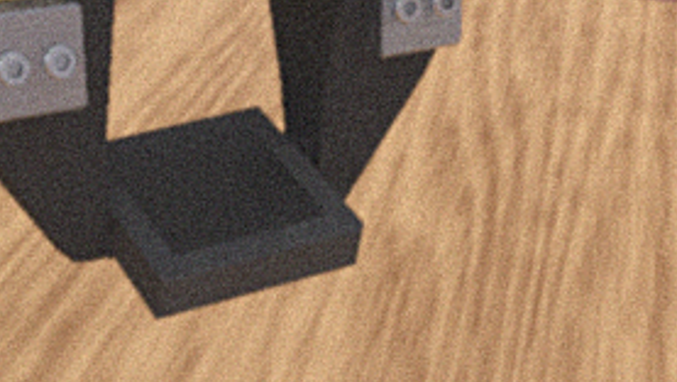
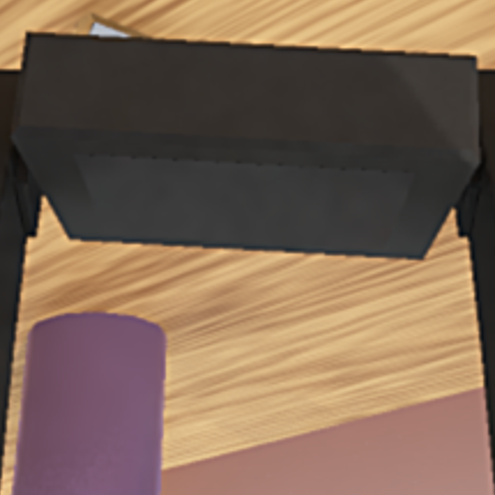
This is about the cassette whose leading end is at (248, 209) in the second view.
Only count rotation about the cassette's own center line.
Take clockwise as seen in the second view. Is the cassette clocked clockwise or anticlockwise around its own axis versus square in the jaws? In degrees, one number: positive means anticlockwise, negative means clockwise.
-3.2

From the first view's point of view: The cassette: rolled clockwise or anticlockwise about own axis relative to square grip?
anticlockwise

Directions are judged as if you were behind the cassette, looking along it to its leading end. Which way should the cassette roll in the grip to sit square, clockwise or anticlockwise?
anticlockwise

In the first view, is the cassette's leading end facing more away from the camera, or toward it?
toward
